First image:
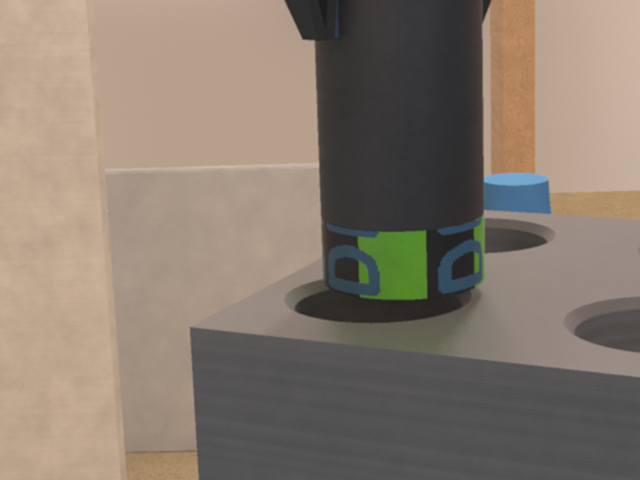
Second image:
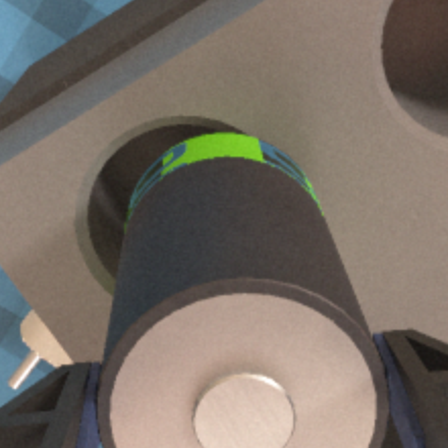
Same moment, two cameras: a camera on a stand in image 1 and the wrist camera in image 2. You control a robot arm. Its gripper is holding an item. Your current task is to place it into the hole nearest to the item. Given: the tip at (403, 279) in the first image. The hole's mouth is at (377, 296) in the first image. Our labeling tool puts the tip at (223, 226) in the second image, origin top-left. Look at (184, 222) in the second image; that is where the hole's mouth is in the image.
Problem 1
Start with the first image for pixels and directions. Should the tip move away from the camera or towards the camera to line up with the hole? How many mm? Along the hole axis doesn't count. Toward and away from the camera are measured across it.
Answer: towards, 3.9 mm
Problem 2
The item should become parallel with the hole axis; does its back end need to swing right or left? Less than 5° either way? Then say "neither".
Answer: neither
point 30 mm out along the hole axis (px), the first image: (373, 150)
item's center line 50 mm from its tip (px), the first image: (398, 33)
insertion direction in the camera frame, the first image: [0.04, 0.97, 0.22]
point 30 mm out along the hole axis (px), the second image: (184, 294)
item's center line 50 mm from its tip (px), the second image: (238, 367)
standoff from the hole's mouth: 2.3 mm
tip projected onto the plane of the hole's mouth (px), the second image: (223, 221)
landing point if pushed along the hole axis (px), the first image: (403, 290)
